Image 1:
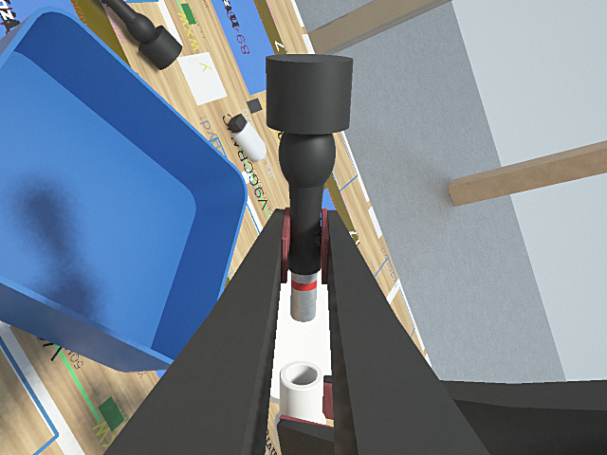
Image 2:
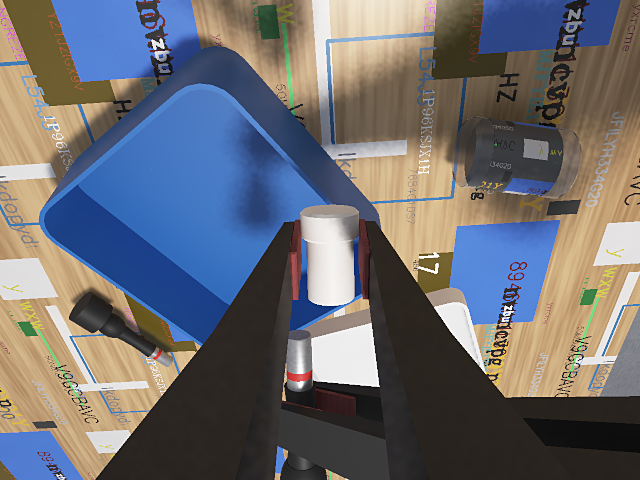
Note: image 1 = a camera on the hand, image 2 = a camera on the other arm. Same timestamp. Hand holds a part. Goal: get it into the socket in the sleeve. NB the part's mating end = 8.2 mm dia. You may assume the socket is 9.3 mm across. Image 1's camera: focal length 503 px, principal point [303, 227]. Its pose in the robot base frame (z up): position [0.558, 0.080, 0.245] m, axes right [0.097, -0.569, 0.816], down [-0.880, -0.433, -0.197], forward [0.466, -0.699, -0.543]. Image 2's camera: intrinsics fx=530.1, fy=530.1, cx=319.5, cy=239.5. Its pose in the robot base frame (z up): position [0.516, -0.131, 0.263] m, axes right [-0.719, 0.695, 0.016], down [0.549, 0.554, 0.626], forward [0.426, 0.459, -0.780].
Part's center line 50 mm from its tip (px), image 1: [306, 163]
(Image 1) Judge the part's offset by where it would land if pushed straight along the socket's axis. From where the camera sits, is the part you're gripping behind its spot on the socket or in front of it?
Behind
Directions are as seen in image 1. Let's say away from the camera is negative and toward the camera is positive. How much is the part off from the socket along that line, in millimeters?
-11.6 mm
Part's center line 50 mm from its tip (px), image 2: [303, 473]
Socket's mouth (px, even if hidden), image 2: [331, 297]
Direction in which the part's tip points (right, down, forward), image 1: [-0.02, 0.91, 0.40]
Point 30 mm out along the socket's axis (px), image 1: [303, 289]
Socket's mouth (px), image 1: [301, 374]
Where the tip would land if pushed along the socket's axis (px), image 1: [302, 350]
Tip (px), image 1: [303, 315]
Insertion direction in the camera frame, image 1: [-0.02, 0.91, 0.40]
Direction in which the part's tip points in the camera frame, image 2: [-0.02, -0.97, -0.24]
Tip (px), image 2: [298, 334]
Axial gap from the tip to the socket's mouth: 13.8 mm
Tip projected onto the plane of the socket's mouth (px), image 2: [296, 292]
